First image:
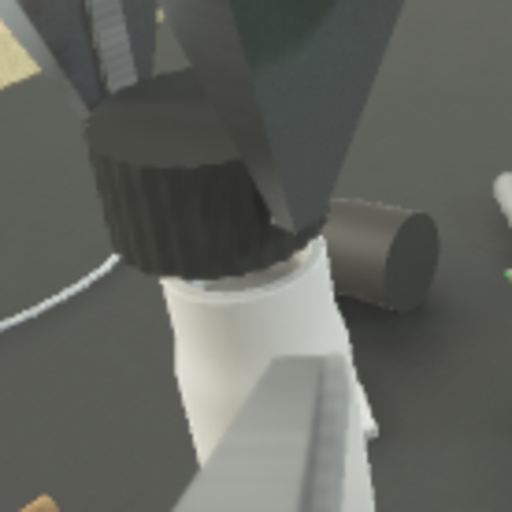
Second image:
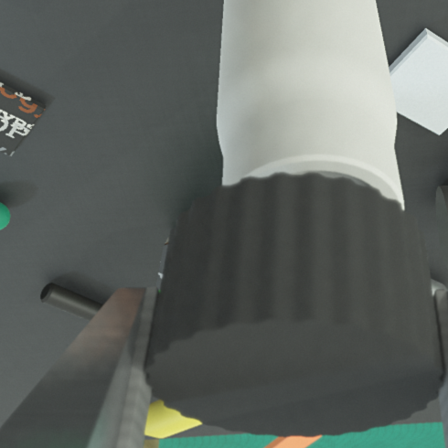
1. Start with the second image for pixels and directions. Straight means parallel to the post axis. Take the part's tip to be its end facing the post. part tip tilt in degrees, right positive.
3

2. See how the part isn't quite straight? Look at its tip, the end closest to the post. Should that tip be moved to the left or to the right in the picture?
Left

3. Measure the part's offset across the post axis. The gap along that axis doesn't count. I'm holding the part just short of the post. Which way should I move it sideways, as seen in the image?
Right.

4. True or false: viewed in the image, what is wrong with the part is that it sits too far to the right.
False

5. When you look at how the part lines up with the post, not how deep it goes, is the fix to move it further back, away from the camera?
Yes
